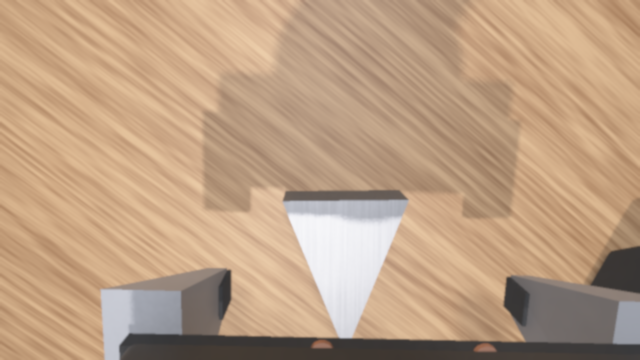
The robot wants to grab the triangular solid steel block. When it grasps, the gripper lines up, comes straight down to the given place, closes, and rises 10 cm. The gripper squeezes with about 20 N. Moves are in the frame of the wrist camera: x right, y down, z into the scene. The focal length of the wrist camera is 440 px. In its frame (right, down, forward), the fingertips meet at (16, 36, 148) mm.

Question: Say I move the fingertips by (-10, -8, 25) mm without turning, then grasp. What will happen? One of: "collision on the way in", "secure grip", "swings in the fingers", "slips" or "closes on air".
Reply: closes on air

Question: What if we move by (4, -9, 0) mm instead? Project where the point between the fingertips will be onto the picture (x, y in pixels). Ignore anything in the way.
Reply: (381, 259)

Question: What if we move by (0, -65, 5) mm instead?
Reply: (367, 97)
